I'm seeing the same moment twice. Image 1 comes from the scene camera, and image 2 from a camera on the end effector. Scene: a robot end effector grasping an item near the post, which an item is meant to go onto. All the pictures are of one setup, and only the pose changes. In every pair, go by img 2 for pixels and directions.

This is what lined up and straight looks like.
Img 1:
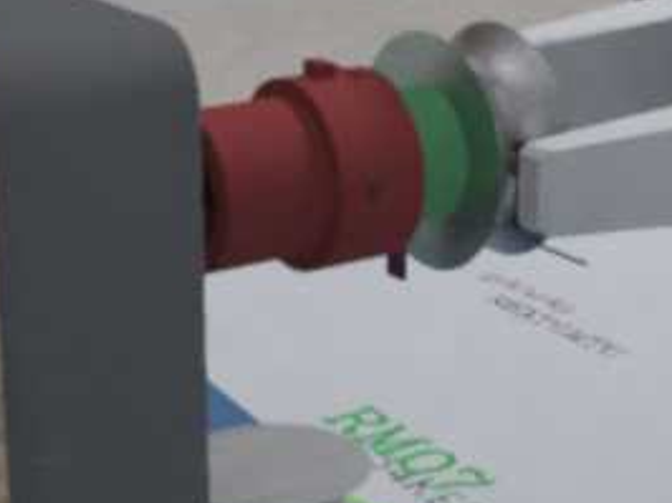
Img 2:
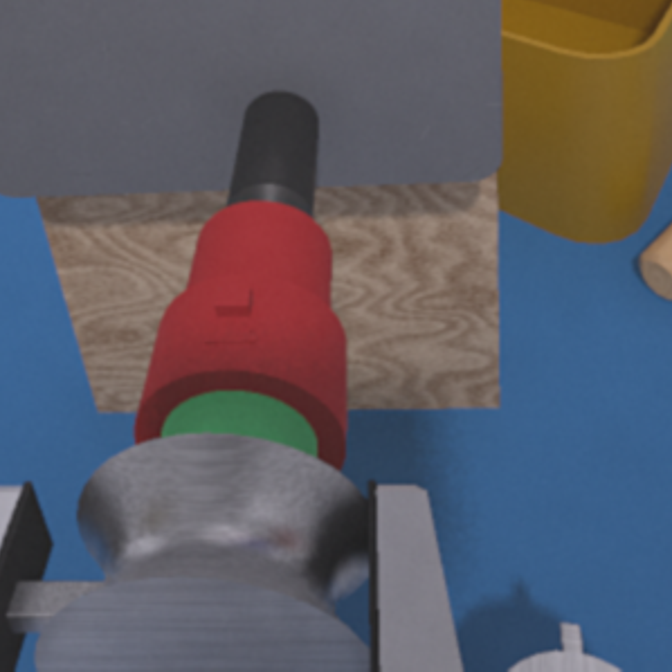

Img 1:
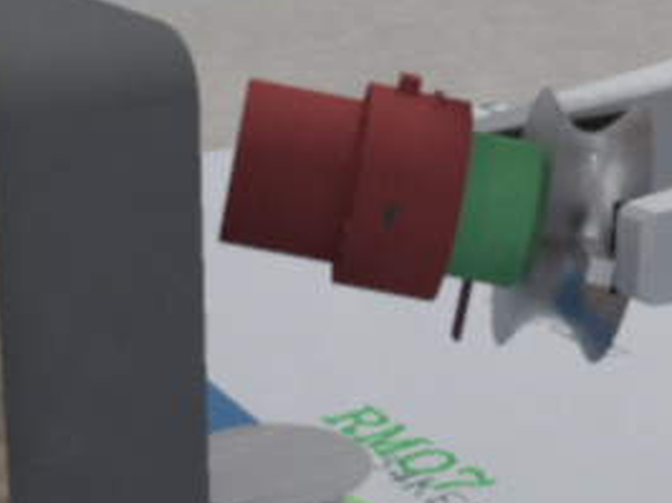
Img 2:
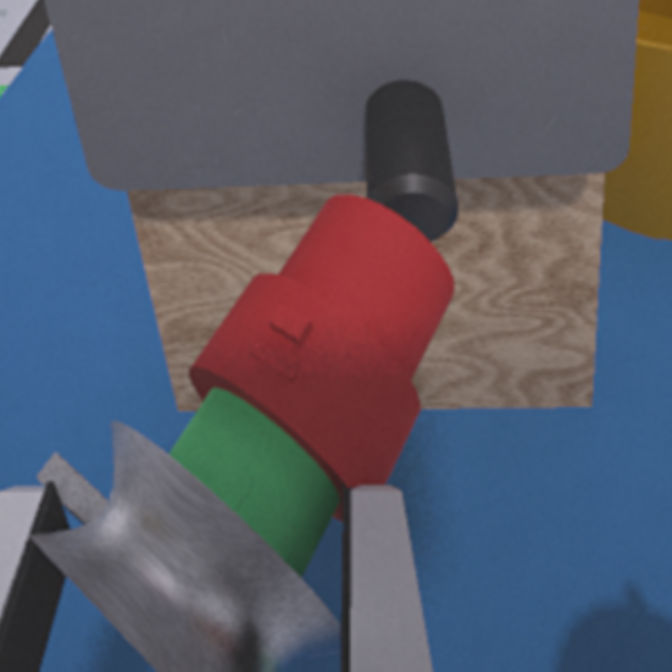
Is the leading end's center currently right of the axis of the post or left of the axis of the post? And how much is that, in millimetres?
left, 4.4 mm
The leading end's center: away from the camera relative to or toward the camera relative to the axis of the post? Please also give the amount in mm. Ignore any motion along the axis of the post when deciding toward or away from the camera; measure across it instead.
toward, 5.2 mm
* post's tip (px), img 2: (413, 219)
